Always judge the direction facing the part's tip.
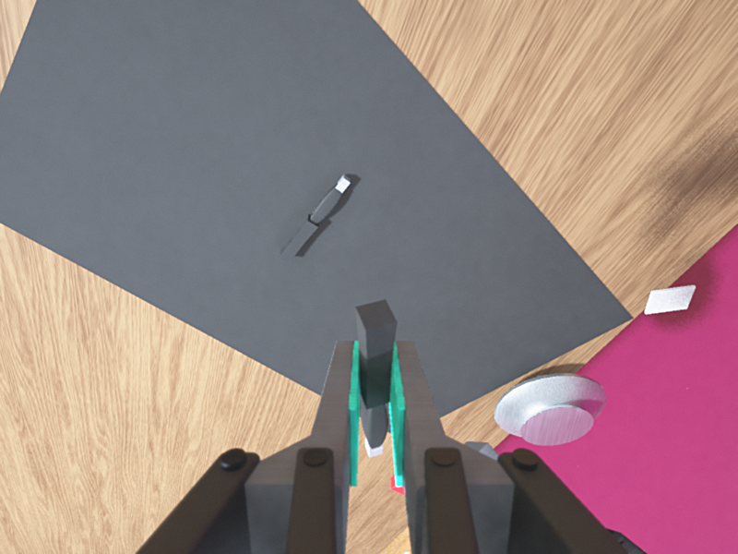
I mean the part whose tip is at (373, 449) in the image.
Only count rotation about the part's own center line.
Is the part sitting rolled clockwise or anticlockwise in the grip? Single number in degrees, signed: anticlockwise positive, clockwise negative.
-19

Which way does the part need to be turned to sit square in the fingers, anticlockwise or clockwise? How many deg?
19° anticlockwise
